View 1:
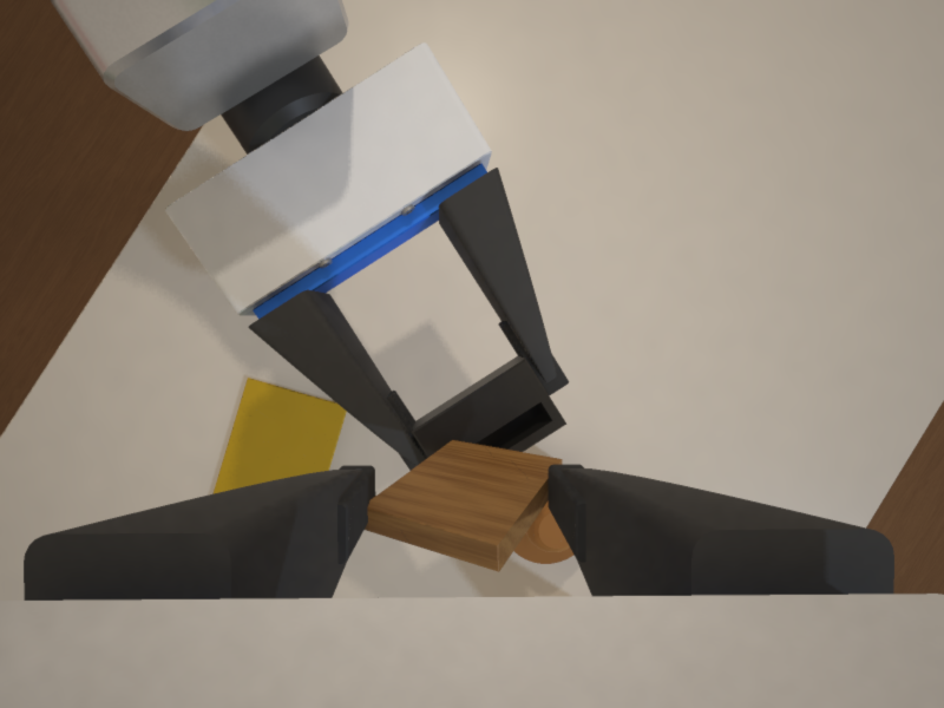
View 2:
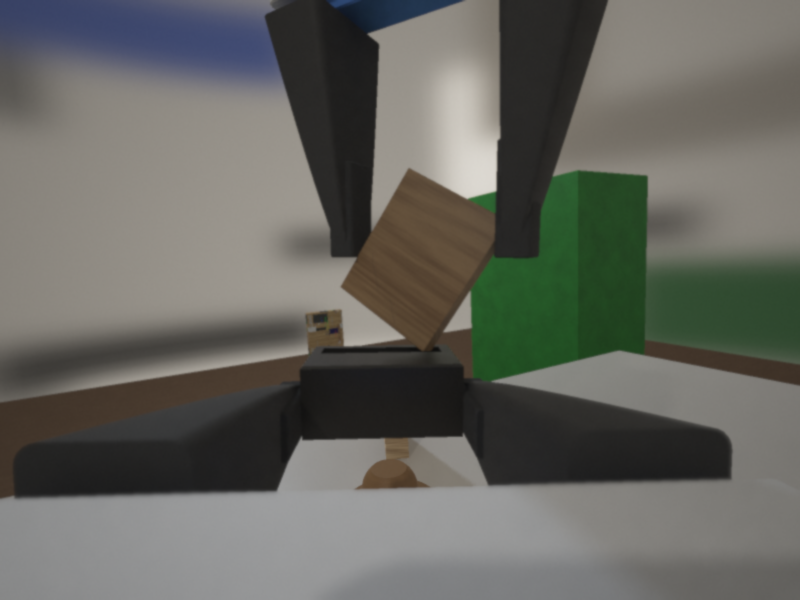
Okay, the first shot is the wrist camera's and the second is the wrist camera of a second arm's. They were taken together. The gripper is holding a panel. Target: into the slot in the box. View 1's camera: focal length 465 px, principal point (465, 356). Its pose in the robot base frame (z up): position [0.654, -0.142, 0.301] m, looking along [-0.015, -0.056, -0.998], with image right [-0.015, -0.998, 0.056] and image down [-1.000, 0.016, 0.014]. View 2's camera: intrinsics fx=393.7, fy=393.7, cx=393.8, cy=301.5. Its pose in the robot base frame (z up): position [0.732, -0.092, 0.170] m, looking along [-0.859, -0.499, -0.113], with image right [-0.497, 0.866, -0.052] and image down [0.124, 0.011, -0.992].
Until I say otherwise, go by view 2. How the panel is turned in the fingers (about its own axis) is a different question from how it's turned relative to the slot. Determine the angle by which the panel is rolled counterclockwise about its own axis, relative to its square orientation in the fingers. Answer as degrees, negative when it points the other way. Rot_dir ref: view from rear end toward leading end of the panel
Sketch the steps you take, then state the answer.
Across its leading end, its midline runs from (345, 288) to (426, 351)
Square in the fingers, that would run from (347, 288) to (425, 351)
So it's rolled about 3° counterclockwise
Answer: 3

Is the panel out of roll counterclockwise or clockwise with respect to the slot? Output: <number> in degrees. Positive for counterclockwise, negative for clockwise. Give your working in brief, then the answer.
Across its leading end, its midline runs from (345, 288) to (426, 351)
Matched to the slot, that would run from (334, 289) to (431, 345)
So it's rolled about 32° clockwise
Answer: -32

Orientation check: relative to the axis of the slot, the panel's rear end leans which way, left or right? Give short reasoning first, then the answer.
Leading end at (383, 317)
30 mm back along its center line: (429, 242)
If it were straight, that would be at (382, 229)
The difference has a component of 46.0 px right
At about 2.99 px/mm, that's 46.0 / 2.99 = 15.4 mm
Its rear end leans asin(15.4 / 30) = 31° that way, so its leading end points left
Answer: Right

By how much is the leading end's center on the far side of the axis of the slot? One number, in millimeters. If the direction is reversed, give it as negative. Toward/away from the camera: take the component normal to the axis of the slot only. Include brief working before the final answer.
View 2: leading end at (383, 317), slot at (381, 349)
View 1: leading end at (504, 458), slot at (498, 441)
Let g be the gap along the axis, d the offset away from view 2's camera, and s the offset to the right in view 2
s ≈ 0.9 mm
In view 2 it looks 11.0 mm out along the axis: 0.97 g + 0.23 d = 11.0
In view 1 it looks 5.7 mm out along the axis: 0.24 g + 0.96 d + 0.17 s = 5.7
Solving: g = 10.6 mm, d = 3.1 mm
Answer: 3.1

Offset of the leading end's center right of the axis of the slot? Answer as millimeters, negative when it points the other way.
0.9

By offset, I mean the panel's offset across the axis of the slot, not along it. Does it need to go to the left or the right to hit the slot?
left

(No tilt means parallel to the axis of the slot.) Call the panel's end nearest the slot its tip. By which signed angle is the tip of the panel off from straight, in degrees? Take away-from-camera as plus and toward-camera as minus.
+8°
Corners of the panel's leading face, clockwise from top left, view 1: (452, 439), (562, 458), (562, 479), (453, 458)
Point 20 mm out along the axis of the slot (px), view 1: (504, 456)
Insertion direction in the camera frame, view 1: [-0.02, -0.04, 1.00]
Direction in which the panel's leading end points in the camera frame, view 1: [0.48, -0.21, 0.85]
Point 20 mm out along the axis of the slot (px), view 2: (380, 291)
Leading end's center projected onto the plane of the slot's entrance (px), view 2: (384, 347)
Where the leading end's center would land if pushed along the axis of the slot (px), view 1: (501, 450)
